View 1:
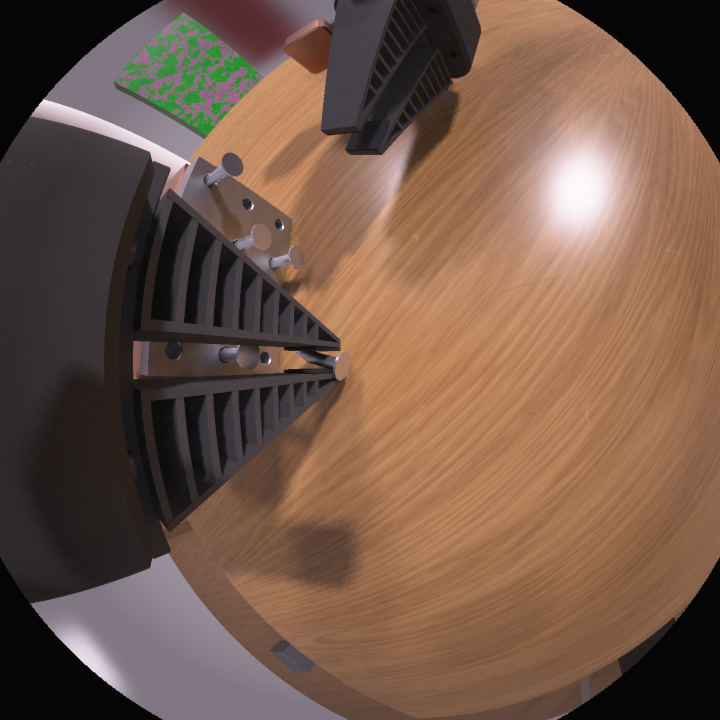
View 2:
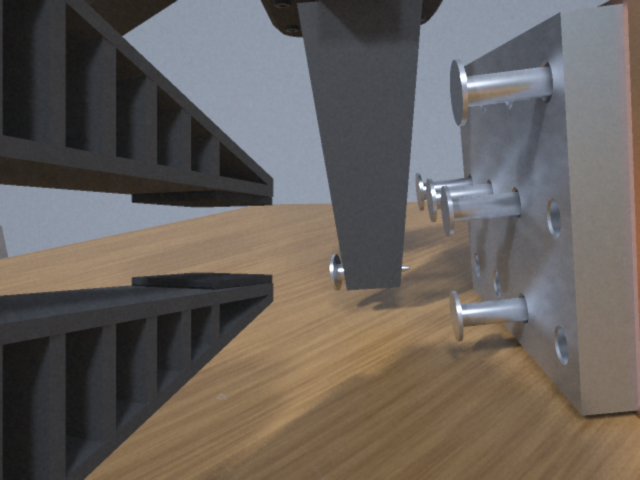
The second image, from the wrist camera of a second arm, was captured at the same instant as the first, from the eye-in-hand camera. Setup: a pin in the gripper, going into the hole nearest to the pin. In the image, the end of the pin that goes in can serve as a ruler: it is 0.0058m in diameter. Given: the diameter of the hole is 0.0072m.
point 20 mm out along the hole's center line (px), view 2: (418, 271)
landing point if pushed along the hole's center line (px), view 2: (478, 260)
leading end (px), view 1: (296, 352)
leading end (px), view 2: (409, 268)
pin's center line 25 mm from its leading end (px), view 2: (338, 272)
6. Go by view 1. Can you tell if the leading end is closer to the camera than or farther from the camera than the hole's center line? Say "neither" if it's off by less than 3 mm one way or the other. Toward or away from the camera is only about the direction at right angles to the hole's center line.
neither
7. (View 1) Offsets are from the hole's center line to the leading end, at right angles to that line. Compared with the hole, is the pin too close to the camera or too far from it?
Too close
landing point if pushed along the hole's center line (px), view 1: (263, 353)
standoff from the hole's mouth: 22.9 mm
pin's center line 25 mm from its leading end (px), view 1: (340, 365)
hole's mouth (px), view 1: (265, 358)
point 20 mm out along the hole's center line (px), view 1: (294, 358)
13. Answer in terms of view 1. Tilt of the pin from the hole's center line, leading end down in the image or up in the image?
up
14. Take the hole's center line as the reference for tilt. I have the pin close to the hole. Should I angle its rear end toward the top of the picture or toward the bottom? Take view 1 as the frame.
Top
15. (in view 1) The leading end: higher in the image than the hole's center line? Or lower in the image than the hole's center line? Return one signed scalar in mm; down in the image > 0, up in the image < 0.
-2.5
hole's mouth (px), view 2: (476, 264)
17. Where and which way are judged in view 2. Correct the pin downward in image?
Yes
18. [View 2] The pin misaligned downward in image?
No
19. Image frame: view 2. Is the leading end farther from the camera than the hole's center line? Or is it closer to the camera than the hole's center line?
closer
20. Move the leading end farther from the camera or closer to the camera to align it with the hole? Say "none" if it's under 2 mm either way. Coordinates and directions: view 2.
farther
